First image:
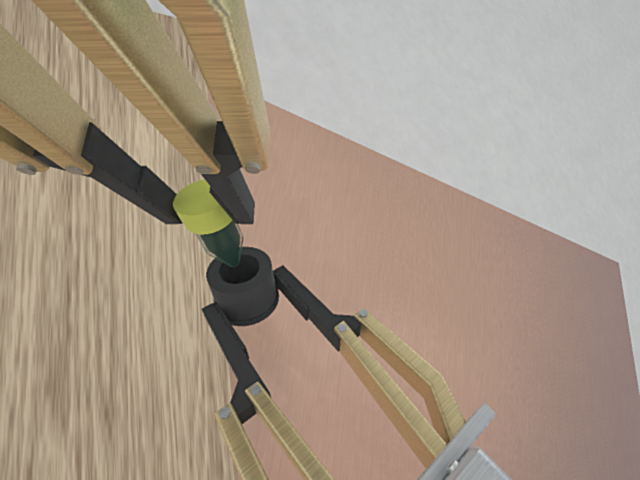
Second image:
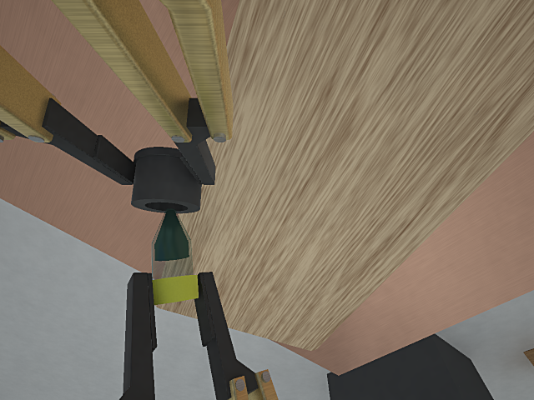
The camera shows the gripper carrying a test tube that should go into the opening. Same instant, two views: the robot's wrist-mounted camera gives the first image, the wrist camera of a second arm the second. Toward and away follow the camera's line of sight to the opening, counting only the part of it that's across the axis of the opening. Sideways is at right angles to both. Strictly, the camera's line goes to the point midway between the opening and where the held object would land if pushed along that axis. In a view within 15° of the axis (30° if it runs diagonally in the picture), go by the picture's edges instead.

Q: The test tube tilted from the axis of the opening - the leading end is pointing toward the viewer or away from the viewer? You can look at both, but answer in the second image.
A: away
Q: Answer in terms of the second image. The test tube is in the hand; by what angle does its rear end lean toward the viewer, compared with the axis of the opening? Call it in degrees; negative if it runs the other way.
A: 5
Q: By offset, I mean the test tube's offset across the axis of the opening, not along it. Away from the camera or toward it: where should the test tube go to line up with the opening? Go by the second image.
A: Toward it
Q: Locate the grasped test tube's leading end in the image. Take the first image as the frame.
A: x=234, y=263
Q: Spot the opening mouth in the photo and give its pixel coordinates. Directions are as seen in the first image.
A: x=239, y=268
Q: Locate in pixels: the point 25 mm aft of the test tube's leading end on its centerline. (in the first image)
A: x=220, y=234
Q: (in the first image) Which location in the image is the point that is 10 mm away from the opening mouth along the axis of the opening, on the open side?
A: x=236, y=255
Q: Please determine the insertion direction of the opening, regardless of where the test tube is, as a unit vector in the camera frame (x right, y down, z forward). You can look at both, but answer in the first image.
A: [0.02, 0.75, 0.66]
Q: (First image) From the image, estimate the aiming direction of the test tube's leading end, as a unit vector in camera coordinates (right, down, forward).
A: [0.10, 0.66, 0.74]
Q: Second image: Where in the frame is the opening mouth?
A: x=167, y=207
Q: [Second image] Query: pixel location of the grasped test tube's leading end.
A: x=170, y=209
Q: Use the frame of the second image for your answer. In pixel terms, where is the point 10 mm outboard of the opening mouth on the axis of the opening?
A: x=165, y=224
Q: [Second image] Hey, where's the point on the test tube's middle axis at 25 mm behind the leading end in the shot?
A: x=172, y=252
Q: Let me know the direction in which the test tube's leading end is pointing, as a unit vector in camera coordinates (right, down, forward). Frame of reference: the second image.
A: [-0.14, -0.95, 0.29]
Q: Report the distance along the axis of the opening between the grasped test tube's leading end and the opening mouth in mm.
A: 0.5 mm
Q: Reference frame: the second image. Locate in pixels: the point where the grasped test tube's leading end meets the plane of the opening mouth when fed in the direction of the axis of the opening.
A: x=170, y=208
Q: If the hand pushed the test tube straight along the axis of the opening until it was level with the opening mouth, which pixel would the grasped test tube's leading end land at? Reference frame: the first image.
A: x=234, y=264
